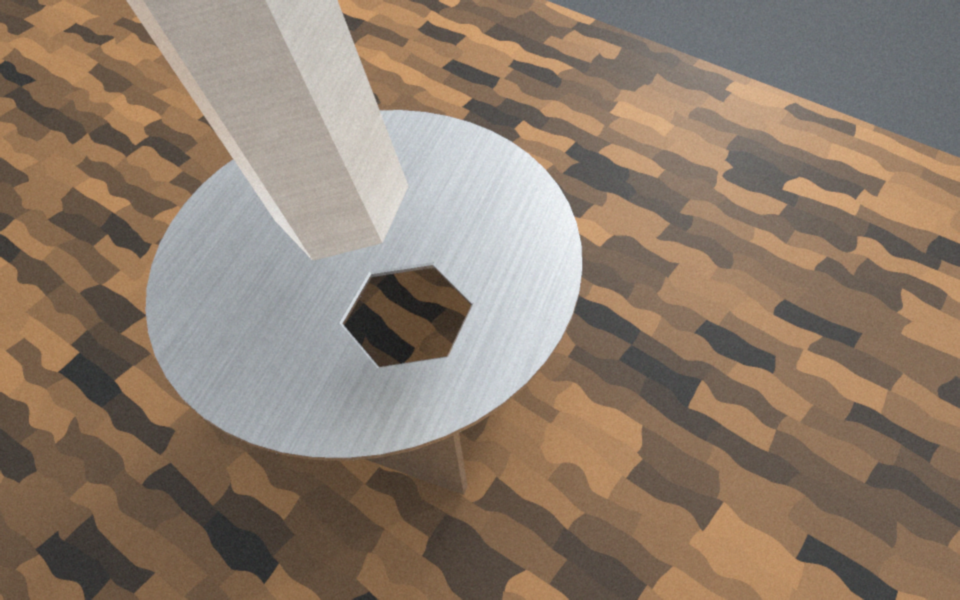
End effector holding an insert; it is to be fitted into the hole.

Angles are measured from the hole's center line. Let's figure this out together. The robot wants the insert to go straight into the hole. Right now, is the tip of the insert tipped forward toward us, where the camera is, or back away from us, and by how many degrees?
Back away from us, 4 degrees.

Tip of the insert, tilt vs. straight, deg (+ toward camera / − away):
-4°

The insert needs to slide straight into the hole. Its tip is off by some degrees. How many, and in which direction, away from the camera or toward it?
4 degrees, away from the camera.

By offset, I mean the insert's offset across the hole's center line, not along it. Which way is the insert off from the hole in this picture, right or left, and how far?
Left, 9 mm

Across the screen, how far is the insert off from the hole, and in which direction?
9 mm to the left

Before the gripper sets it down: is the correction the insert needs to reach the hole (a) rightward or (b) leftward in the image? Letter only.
a

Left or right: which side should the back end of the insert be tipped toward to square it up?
Right

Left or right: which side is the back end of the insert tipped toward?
Left

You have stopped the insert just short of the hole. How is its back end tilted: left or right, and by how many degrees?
Left, 7°

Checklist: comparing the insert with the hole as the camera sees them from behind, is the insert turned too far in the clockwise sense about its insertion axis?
No

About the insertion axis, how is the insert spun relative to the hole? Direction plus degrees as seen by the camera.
CCW 2°
